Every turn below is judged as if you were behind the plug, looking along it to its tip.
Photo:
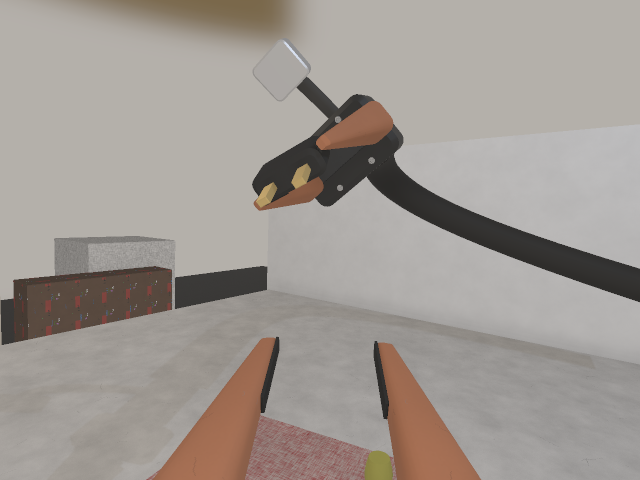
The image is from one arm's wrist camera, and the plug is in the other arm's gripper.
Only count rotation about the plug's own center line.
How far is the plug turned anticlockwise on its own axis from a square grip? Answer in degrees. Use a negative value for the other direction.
+14
